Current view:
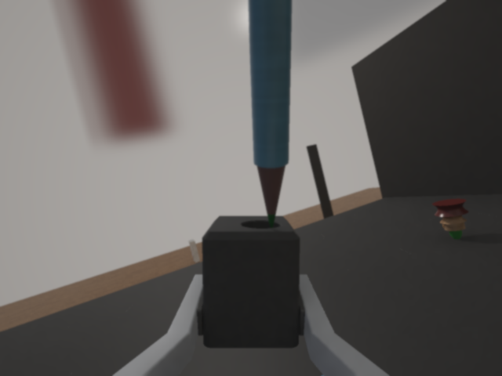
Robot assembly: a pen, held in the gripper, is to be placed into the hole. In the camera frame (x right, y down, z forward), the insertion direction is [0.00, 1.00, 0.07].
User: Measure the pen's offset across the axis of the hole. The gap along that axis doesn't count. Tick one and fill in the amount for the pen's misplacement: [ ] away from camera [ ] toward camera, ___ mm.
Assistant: Toward camera, 6.9 mm
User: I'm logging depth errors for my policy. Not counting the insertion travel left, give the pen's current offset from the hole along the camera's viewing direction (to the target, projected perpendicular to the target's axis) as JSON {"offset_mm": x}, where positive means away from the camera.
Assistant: {"offset_mm": -6.9}
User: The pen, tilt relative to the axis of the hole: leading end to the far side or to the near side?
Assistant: far side
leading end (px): (271, 227)
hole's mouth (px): (261, 224)
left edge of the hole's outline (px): (241, 223)
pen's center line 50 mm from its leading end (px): (270, 62)
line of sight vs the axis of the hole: 78 degrees
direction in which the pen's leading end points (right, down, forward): [0.04, 0.92, 0.40]
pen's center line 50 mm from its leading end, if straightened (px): (272, 75)
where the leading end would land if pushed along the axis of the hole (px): (271, 228)
